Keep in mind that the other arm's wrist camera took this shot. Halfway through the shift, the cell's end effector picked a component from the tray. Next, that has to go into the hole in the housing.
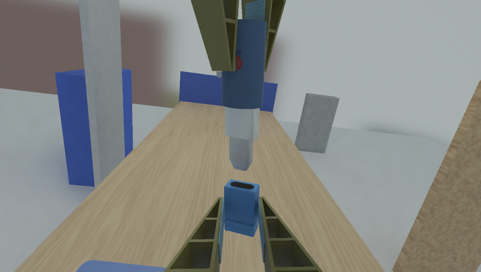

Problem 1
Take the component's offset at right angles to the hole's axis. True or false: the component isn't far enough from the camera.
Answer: False

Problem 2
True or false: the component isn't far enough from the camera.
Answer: False

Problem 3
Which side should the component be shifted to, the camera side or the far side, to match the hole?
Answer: The camera side, 3.9 mm.

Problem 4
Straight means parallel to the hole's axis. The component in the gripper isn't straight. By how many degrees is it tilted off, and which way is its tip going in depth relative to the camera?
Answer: 2°, tip away from the camera

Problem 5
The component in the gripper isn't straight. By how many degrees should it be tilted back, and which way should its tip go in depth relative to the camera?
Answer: 2°, tip toward the camera

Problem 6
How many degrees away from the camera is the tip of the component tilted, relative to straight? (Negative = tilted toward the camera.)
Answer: 2°

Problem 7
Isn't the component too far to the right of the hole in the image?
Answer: No

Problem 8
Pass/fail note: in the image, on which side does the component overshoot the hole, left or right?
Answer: Left

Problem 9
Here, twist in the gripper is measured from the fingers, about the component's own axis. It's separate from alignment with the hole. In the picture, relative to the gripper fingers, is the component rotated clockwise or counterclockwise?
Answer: It's rotated counterclockwise.
